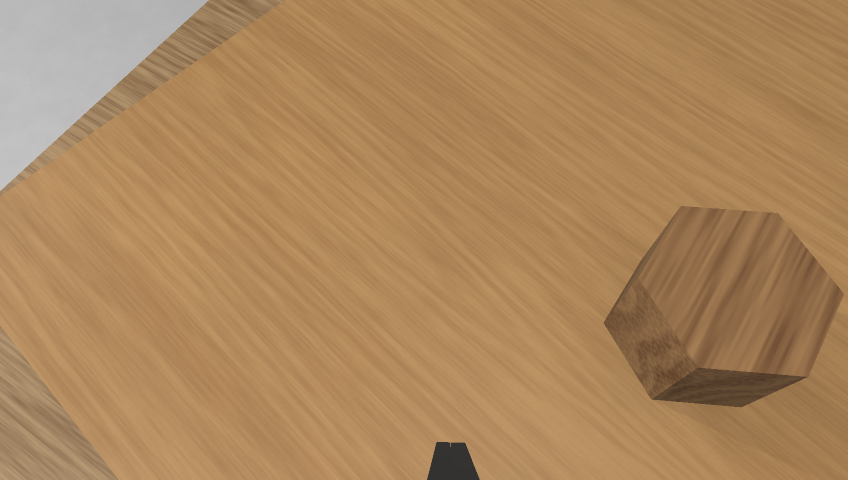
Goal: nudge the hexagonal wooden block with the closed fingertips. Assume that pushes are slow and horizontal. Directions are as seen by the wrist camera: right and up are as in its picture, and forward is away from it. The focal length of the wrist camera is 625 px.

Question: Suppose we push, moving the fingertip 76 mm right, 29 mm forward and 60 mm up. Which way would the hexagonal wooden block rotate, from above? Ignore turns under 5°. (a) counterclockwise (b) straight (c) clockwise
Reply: c

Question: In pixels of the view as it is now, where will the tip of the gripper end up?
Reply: [688, 234]

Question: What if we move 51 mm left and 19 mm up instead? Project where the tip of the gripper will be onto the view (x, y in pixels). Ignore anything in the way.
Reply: [258, 388]

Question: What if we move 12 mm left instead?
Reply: [403, 460]
